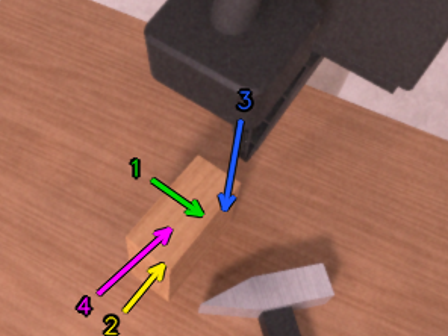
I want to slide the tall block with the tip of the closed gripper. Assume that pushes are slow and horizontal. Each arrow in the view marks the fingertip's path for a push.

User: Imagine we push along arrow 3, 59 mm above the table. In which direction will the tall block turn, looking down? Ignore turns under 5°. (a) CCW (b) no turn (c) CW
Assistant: c
